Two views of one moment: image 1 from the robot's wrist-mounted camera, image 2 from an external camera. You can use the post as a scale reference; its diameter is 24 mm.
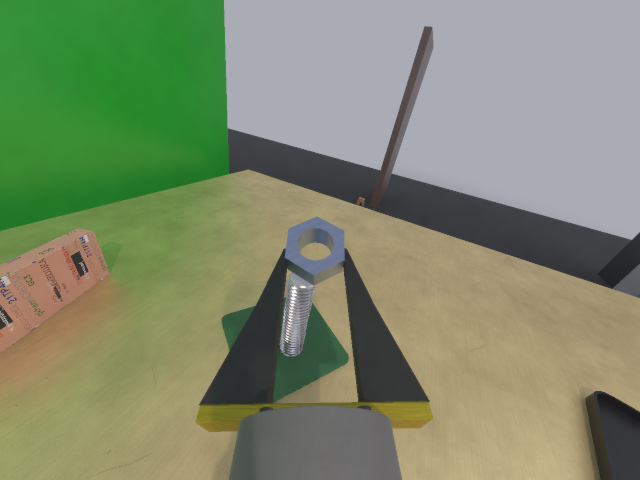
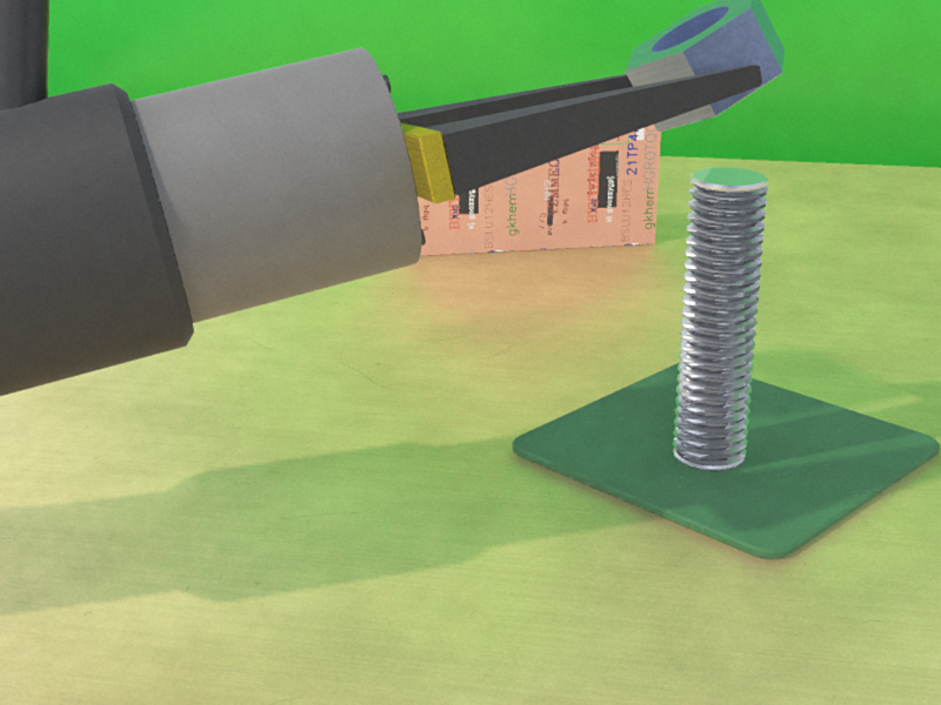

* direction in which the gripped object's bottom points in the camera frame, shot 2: [0.50, 0.80, 0.32]
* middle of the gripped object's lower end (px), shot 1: [315, 256]
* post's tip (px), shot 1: [303, 277]
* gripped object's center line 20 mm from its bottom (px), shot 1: [315, 243]
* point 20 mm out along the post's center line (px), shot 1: [306, 257]

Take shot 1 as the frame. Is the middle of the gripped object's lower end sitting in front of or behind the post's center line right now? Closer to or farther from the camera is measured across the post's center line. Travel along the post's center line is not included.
in front

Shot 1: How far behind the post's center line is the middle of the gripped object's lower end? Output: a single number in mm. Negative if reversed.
-6.8

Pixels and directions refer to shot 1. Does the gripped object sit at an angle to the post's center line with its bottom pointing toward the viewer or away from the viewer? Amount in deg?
away, 30°

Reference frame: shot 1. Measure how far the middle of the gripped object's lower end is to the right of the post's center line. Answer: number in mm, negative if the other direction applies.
6.5

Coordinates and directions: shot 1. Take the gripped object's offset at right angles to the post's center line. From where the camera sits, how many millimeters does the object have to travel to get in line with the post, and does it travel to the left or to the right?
6.5 mm, to the left
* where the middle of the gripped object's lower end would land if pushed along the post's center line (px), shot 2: [715, 182]
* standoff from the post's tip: 27.1 mm
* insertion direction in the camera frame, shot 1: [-0.17, 0.84, 0.51]
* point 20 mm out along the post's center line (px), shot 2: [734, 110]
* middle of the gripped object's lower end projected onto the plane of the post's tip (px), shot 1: [310, 284]
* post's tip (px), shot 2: [729, 176]
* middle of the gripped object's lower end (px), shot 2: [721, 91]

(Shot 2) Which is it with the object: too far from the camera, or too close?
Too close to the camera, 8.5 mm.
